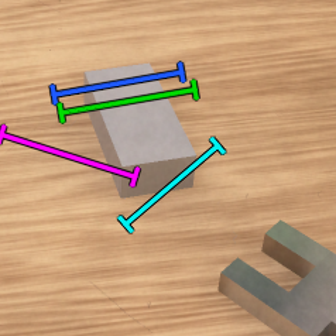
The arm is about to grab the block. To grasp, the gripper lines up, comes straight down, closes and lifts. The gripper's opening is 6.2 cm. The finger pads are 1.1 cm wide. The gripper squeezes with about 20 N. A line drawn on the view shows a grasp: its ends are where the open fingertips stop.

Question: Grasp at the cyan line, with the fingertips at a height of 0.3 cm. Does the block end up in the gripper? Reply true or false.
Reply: false
